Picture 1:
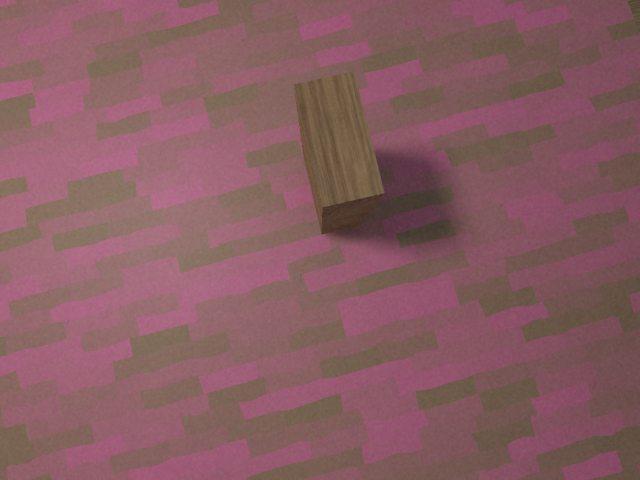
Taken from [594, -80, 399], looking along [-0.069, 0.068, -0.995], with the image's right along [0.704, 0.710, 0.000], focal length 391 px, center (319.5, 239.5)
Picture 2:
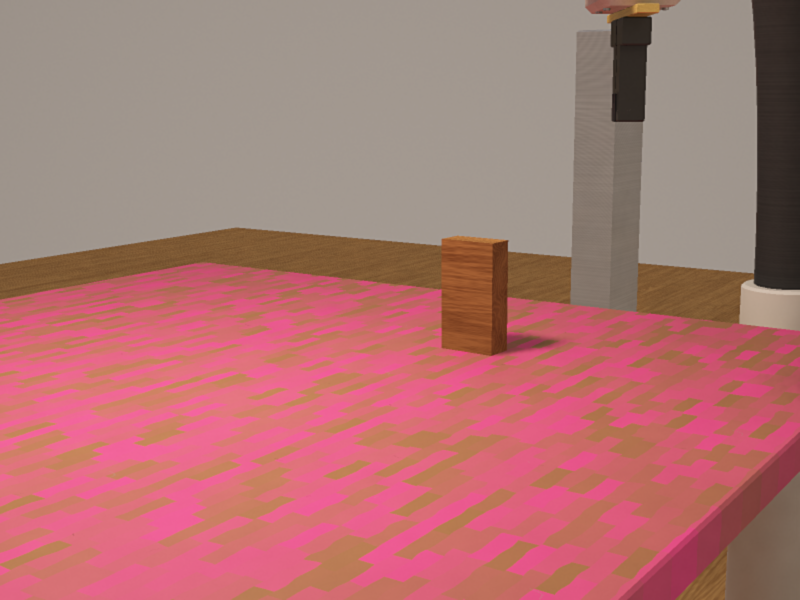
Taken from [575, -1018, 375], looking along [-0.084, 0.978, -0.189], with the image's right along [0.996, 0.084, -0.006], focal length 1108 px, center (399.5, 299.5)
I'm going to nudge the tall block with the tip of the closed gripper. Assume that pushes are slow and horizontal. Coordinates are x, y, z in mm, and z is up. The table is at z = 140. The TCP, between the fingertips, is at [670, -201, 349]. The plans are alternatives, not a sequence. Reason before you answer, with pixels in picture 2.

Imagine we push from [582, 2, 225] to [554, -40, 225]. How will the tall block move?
Center of mass: [474, 294]
Path: [501, 250] to [470, 257]
The push is 85 mm up, and the edge of the base is 13 mm past the center of mass.
Tipping takes table friction over about 0.2, and most tables have more.
Answer: It starts to tip over.

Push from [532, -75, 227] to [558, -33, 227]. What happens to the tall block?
Center of mass: [474, 294]
Path: [443, 260] to [474, 253]
The push is 87 mm up, and the edge of the base is 13 mm past the center of mass.
Tipping takes table friction over about 0.1, and most tables have more.
Answer: It starts to tip over.

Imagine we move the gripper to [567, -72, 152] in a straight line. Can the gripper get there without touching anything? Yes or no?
Path of the gripper's tip: [627, 121] to [483, 345]
Height above the table: 209 mm to 12 mm
After 234 mm, a finger hits the tall block at [492, 262].
Answer: No
